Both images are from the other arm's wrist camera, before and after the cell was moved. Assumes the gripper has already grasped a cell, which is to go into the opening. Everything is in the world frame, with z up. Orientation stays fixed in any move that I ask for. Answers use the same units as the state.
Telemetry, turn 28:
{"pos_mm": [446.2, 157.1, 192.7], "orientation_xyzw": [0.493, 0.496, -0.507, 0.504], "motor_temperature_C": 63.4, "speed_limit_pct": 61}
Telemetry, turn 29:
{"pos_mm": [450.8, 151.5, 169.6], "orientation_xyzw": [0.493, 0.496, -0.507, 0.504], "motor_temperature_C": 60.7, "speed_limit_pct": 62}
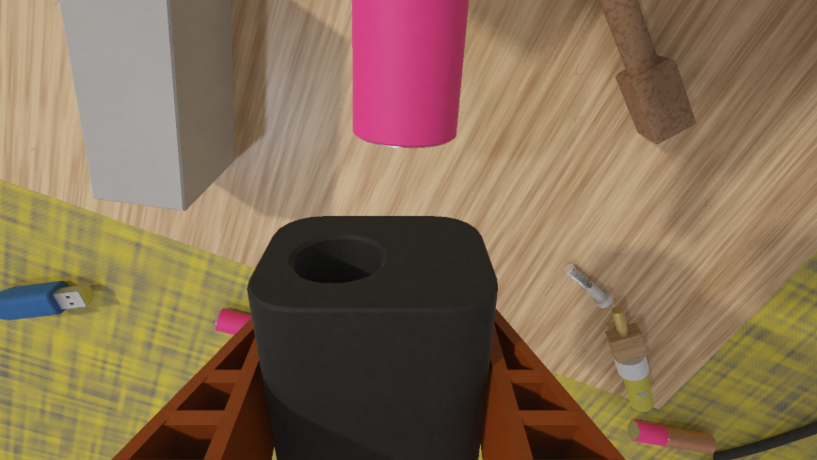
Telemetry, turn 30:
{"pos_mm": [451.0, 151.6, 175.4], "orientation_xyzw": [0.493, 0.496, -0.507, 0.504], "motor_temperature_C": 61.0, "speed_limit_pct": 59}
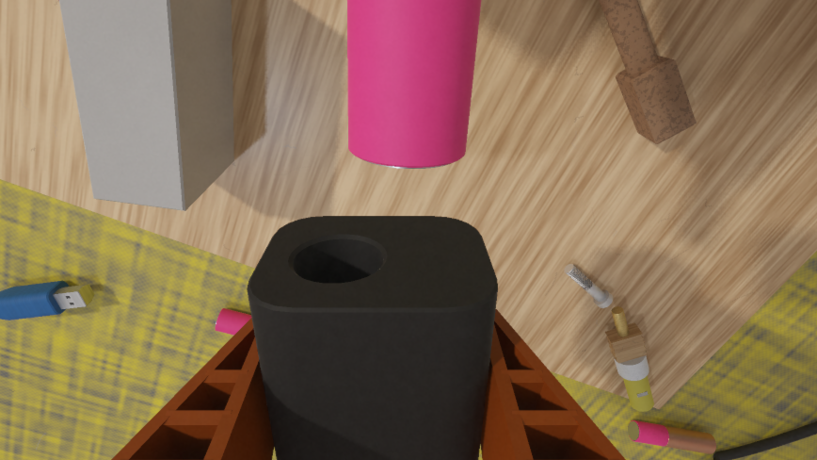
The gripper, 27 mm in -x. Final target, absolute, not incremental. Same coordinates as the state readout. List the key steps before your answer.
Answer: Now at [451.0, 151.6, 175.4]
Move by [-27.0, 0.0, 0.0]
x: 451.0 - 27.0 = 424.0
y: 151.6 + 0.0 = 151.6
z: 175.4 + 0.0 = 175.4
Answer: [424.0, 151.6, 175.4]

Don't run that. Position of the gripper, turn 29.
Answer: [450.8, 151.5, 169.6]

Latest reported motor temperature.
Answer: 61.0 C

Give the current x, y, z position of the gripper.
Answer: [451.0, 151.6, 175.4]
